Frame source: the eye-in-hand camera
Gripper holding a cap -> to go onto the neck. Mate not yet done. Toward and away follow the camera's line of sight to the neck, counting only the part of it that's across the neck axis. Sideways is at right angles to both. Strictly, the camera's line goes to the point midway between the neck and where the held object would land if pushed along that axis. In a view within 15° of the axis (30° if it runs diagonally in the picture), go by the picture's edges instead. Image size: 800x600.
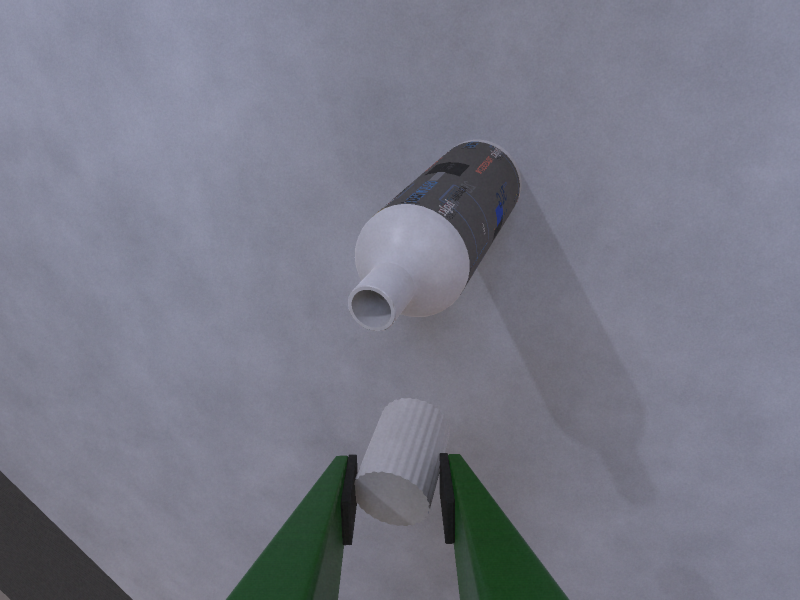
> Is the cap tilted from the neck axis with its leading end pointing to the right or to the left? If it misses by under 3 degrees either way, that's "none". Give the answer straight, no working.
left
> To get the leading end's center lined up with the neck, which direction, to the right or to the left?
left
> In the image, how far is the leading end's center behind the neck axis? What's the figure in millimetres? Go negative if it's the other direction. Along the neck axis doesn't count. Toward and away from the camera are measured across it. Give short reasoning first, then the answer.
Leading end at (415,424), neck at (371,309)
Gap along the axis ≈ 9.3 mm
Pushed straight on, it lands at (426,404)
Its miss has a component of 48.1 px away from the viewer
Scale that way ≈ 2.64 px/mm
Offset = 48.1 / 2.64 = 18.2 mm
Answer: 18.2
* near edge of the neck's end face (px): (381,290)
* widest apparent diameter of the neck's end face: 53 px
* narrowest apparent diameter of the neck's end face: 41 px
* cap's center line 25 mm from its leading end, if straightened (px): (380,489)
